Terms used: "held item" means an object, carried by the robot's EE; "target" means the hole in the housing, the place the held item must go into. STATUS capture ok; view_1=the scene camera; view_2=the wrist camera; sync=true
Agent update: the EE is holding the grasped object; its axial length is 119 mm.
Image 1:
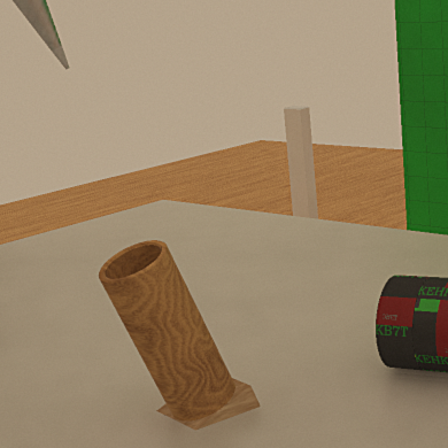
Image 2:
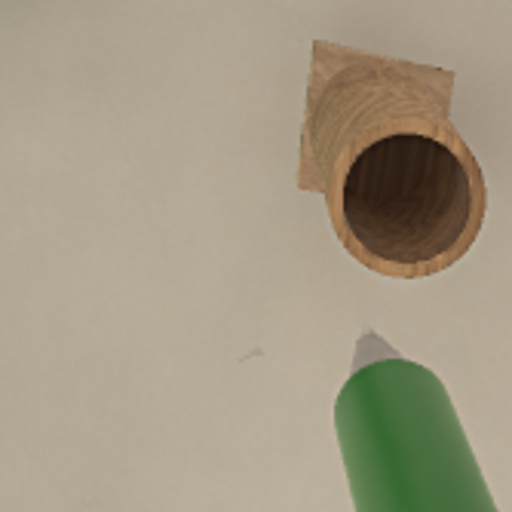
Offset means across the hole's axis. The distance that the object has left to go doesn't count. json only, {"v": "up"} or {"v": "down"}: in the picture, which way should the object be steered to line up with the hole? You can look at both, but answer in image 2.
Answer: {"v": "up"}

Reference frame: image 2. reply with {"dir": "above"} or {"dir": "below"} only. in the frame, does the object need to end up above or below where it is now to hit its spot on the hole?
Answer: {"dir": "above"}

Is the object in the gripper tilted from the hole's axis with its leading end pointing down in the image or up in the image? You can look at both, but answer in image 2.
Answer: Up

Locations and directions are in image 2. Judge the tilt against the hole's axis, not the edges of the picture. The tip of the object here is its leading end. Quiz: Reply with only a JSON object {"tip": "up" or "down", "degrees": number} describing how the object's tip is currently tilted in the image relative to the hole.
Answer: {"tip": "up", "degrees": 2}
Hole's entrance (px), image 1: (132,260)
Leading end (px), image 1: (67,68)
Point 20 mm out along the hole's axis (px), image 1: (104,205)
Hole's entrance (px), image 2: (407,200)
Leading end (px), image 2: (364,329)
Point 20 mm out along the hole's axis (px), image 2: (422,232)
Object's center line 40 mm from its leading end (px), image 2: (409,464)
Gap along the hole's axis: 59.8 mm
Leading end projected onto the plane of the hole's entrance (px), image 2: (332,211)
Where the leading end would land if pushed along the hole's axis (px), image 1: (153,240)

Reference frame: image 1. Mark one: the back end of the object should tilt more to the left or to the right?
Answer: right

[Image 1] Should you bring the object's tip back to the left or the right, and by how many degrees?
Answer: The left, 2°
